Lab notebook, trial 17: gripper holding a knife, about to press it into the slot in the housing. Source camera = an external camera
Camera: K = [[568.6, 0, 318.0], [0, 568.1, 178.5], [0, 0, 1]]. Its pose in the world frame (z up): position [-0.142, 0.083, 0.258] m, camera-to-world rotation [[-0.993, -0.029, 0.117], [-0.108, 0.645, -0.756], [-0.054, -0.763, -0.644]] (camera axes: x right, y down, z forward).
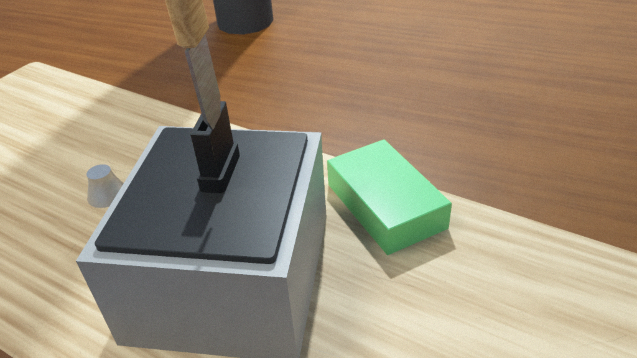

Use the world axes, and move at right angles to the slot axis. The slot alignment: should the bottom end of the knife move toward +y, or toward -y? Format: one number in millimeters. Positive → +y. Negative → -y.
-10.3
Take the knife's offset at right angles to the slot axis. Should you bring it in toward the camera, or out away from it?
Out away from it
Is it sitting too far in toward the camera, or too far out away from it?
Too far in toward the camera
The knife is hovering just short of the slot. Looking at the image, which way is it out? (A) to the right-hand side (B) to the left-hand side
A
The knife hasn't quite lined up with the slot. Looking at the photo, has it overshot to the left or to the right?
It has overshot to the right.
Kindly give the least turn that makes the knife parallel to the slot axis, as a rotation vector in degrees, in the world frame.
[0, -3, 0]
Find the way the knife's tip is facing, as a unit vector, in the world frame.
[-0.05, 0.00, -1.00]
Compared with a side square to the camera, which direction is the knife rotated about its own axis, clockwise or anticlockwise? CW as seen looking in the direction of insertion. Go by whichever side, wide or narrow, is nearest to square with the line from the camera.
clockwise
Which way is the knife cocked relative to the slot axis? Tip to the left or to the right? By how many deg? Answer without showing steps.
2 degrees right
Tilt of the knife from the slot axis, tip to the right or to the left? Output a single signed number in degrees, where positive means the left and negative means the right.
-2
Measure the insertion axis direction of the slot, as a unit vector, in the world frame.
[0.00, 0.00, -1.00]
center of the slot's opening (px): [208, 116]
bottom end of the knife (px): [216, 122]
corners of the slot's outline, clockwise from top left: [211, 103], [219, 103], [205, 131], [197, 130]
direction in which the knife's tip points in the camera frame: [0.10, 0.76, 0.64]
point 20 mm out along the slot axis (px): [200, 80]
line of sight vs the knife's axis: 58 degrees
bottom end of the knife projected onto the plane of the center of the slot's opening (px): [217, 129]
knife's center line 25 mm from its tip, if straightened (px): [206, 74]
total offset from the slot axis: 12.4 mm
